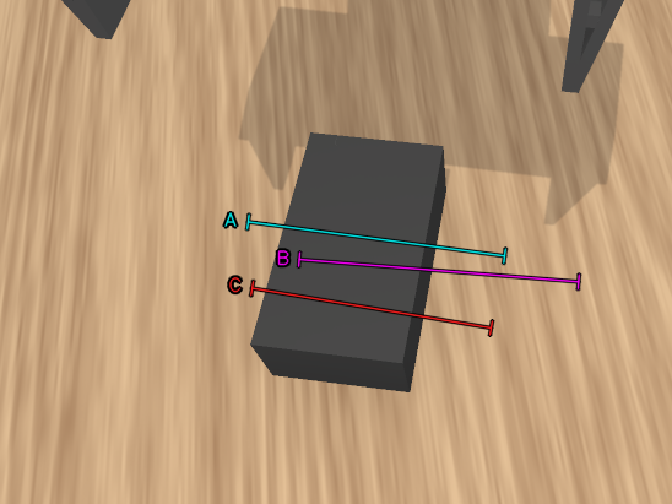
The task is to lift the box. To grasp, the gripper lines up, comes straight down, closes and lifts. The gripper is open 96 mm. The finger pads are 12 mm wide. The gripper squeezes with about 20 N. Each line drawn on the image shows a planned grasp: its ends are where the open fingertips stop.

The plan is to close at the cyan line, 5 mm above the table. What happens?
It's held firmly, and lifts cleanly.
